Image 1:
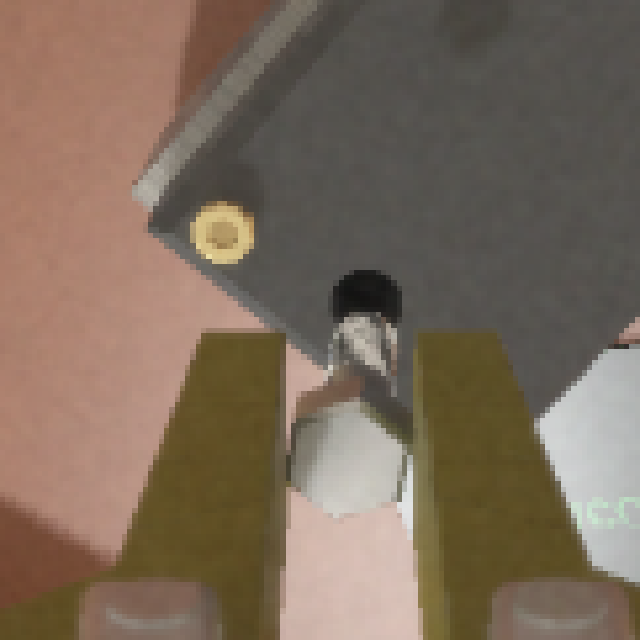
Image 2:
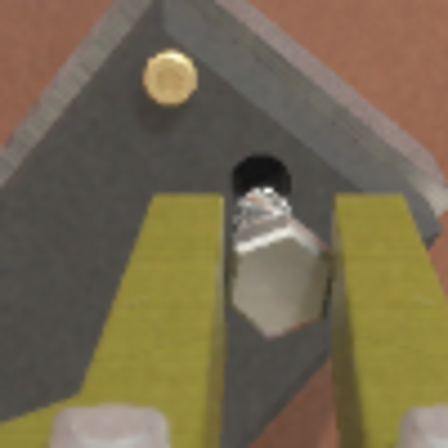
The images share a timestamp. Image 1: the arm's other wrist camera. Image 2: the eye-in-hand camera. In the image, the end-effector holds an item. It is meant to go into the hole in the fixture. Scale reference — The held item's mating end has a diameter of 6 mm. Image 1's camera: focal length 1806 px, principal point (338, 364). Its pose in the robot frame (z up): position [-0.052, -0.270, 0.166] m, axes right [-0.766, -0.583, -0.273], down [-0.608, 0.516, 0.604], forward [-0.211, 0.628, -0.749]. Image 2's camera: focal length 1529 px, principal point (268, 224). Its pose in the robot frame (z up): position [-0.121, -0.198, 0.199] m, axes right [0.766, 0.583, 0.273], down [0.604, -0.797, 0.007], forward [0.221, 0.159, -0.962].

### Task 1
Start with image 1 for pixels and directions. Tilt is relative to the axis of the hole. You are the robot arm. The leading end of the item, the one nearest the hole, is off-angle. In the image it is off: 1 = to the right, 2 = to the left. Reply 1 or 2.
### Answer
1
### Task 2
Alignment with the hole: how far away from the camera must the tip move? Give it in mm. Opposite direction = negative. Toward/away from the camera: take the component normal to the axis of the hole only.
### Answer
+0.4
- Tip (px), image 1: (365, 342)
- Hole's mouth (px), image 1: (366, 303)
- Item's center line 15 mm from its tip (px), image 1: (354, 415)
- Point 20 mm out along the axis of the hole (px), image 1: (360, 385)
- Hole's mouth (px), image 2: (260, 183)
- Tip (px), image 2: (262, 215)
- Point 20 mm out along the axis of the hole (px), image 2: (267, 239)
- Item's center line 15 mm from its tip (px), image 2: (273, 257)
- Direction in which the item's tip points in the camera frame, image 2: [-0.08, -0.27, 0.96]
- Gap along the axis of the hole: 11.0 mm
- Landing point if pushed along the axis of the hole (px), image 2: (258, 186)
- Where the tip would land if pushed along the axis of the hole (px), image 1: (368, 300)
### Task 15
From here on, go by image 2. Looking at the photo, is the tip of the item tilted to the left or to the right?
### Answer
To the left.
